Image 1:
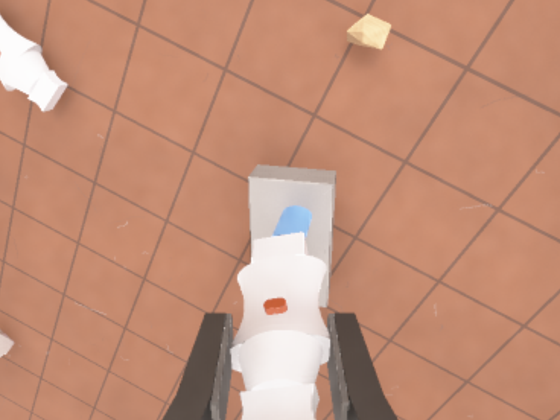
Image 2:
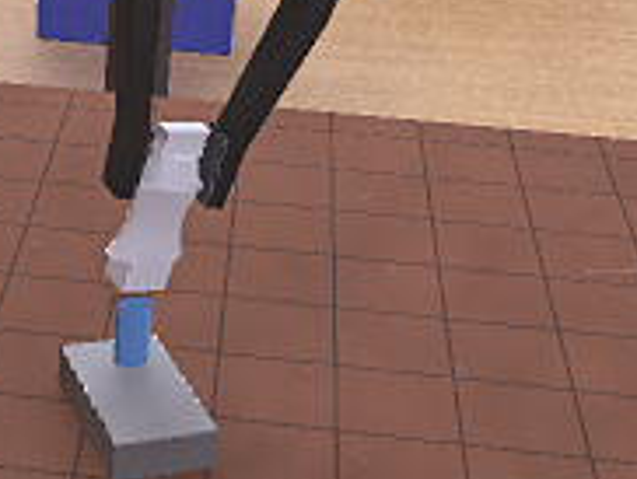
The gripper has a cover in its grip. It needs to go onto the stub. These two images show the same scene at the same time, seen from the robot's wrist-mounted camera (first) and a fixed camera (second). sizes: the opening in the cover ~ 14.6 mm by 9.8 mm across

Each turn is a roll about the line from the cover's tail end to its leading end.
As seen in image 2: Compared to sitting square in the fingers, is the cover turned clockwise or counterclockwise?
counterclockwise

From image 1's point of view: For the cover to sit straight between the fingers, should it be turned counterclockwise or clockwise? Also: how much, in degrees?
12° clockwise

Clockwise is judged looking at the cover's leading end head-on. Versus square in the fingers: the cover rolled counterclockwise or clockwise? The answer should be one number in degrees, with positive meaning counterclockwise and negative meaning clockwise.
-12
